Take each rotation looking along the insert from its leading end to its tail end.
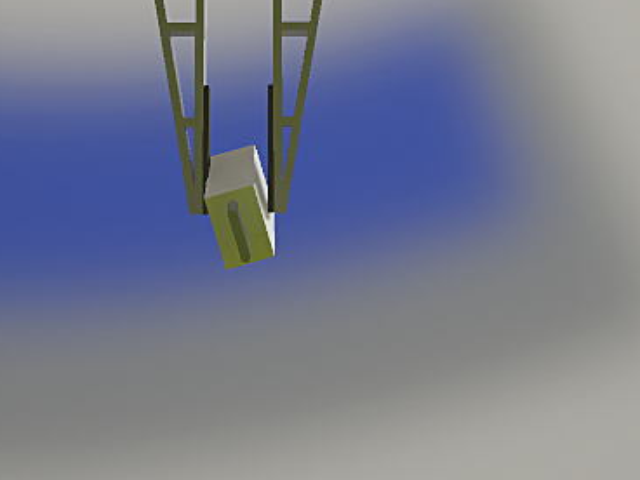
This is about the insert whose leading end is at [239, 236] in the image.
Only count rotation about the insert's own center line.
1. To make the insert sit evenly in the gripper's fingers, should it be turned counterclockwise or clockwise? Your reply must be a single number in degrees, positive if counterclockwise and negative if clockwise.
-15
